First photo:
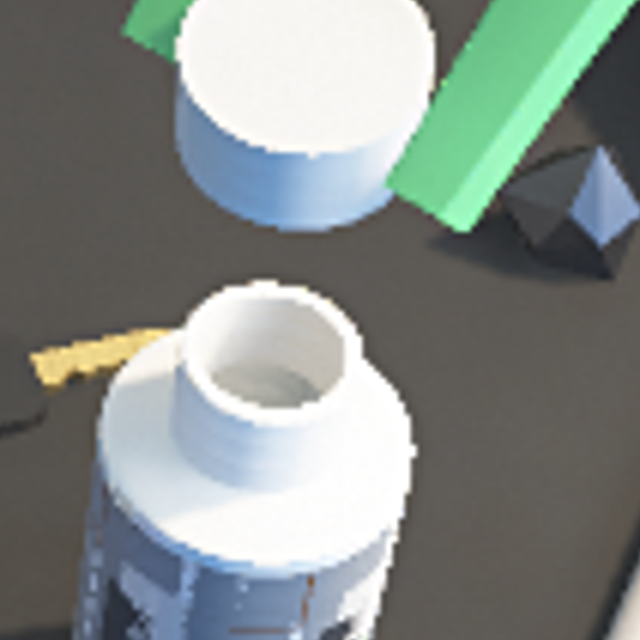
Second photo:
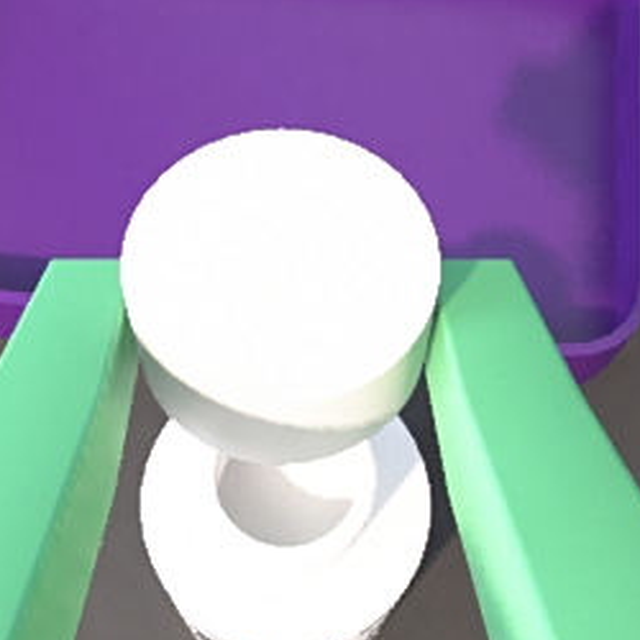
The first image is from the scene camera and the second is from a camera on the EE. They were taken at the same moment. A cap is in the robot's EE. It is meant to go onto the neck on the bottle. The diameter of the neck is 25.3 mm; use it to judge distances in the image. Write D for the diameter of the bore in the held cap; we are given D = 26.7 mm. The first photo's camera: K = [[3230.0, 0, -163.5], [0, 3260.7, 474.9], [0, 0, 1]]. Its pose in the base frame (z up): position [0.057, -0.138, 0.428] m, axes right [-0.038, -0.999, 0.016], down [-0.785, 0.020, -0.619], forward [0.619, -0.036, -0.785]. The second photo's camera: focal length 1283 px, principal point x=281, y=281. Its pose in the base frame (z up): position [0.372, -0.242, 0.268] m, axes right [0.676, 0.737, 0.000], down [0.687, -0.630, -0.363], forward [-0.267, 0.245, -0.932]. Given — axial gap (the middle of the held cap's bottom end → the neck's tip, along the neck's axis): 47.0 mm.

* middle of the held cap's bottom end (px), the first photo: x=298, y=130
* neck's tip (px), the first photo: x=272, y=351
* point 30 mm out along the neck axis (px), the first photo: x=300, y=200
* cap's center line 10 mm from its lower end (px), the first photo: x=303, y=79
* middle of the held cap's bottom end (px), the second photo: x=282, y=331
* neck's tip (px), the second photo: x=286, y=473
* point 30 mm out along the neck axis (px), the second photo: x=287, y=417
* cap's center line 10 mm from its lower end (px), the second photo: x=281, y=286
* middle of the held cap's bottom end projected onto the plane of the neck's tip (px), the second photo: x=282, y=439
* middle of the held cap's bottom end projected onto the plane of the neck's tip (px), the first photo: x=254, y=373
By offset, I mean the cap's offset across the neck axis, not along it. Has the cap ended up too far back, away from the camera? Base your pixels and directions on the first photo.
No
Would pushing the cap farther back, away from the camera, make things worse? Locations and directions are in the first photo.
No
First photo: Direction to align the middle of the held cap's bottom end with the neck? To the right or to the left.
right
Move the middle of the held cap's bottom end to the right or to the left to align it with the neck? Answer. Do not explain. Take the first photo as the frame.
right
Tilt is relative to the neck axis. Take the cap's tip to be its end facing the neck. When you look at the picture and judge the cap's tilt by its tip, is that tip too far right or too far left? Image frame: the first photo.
The tip is too far right.
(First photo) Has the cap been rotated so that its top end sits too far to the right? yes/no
no
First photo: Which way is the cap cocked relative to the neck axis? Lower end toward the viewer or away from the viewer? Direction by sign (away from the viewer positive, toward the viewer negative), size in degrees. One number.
7
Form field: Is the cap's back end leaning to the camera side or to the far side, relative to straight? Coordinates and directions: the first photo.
The back end leans 7° to the camera side.
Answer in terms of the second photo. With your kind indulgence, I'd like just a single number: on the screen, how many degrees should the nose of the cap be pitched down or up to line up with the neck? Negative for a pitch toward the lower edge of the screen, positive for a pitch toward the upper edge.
+8°
